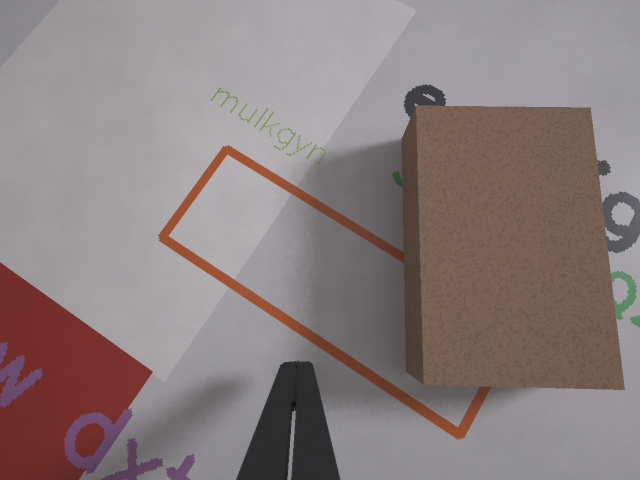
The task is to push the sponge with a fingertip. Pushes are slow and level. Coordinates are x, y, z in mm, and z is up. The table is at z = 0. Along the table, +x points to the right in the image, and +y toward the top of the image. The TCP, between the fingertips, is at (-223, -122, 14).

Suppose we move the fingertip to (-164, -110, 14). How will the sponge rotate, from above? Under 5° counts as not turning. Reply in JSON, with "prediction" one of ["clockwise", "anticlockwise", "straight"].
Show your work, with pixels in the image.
The push goes from (297, 365) to (477, 328).
In the image, it goes mostly right.
The center of mass is at (495, 244).
The push's line passes below the center of mass.
Pushing right, below the center of mass, turns it counterclockwise.
Answer: {"prediction": "anticlockwise"}
